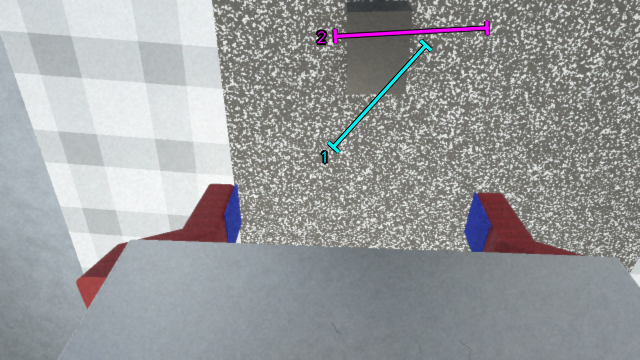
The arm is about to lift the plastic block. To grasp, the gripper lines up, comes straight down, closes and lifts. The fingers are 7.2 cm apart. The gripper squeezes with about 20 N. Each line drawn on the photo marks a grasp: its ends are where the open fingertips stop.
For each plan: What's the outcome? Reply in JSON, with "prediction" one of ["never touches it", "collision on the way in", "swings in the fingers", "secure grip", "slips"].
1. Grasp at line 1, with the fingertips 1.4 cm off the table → {"prediction": "slips"}
